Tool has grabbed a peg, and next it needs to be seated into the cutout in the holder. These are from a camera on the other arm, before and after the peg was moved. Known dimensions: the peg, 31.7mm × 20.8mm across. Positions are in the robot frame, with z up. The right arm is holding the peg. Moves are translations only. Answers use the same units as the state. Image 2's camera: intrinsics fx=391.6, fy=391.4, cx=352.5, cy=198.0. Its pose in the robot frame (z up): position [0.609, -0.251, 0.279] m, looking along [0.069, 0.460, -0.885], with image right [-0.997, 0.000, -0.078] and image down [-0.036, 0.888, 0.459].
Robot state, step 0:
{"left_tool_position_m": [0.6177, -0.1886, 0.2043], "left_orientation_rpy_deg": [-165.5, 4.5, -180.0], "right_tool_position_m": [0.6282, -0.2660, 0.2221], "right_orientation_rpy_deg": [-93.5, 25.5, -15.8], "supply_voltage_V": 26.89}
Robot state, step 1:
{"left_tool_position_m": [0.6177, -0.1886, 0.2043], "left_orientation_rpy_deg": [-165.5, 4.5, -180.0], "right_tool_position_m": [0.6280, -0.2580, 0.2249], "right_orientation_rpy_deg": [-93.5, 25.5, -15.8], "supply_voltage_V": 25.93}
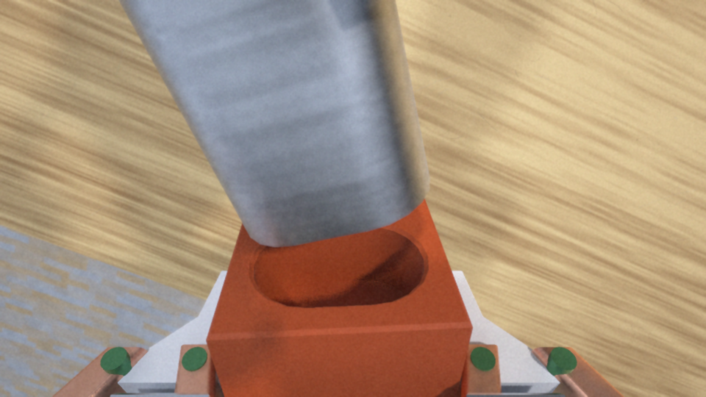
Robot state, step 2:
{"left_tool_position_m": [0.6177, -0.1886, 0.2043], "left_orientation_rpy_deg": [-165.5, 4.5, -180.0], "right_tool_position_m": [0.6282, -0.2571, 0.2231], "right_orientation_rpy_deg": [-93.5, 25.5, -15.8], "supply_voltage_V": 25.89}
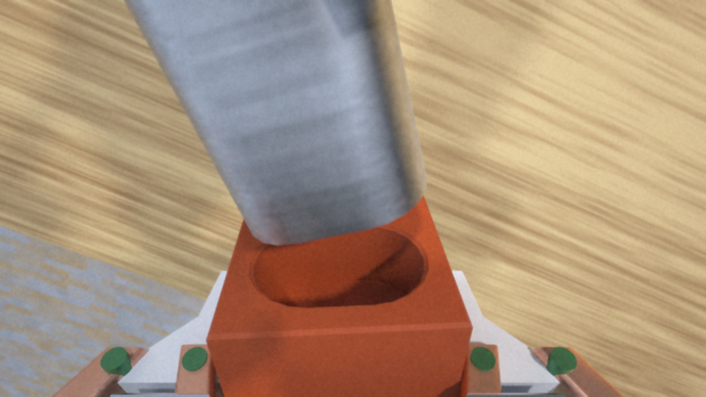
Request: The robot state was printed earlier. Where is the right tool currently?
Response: [0.6282, -0.2571, 0.2231]

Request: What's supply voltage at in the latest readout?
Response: 25.89 V
